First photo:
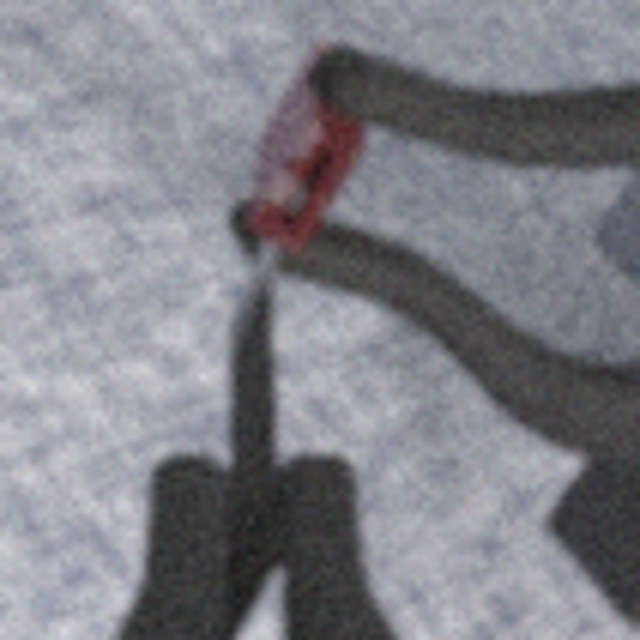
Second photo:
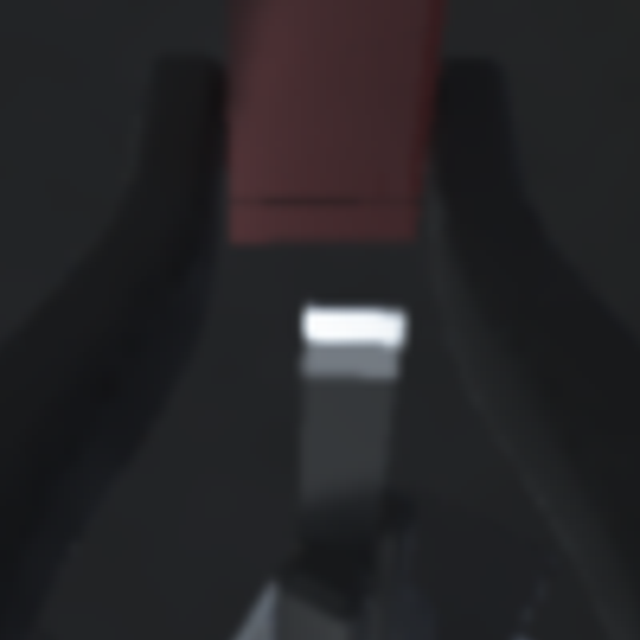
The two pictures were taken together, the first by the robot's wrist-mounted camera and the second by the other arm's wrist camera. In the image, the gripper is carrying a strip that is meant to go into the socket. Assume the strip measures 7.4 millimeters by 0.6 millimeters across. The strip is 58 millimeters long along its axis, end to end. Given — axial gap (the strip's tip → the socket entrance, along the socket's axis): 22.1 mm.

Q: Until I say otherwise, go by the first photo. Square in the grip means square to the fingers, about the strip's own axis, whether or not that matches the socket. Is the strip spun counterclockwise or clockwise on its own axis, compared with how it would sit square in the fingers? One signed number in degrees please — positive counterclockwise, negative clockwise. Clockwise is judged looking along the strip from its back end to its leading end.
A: -27
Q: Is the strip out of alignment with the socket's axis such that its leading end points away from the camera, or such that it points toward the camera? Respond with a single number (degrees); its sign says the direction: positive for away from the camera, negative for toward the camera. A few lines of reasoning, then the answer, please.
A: Leading end at (251, 278)
50 mm back along its center line: (253, 547)
If it were straight, that would be at (222, 530)
The difference has a component of 15.0 px away from the camera
At about 13.74 px/mm, that's 15.0 / 13.74 = 1.1 mm
Its back end leans asin(1.1 / 50) = 1° that way, so its leading end points toward the camera
Answer: -1
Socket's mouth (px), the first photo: (305, 189)
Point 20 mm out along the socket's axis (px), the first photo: (302, 255)
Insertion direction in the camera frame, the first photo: [0.04, -0.43, 0.90]
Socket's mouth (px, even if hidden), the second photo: (320, 204)
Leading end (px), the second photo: (355, 310)
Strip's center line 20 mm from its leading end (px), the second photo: (345, 428)
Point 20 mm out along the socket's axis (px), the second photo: (313, 335)
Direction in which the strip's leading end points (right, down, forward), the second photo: [0.03, -0.59, -0.81]
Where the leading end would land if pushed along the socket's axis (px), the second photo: (368, 164)
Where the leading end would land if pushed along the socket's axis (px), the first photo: (260, 202)
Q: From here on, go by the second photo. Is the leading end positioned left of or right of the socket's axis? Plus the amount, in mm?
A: Right, 3.1 mm
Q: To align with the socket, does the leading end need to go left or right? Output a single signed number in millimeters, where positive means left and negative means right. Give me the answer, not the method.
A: 3.1
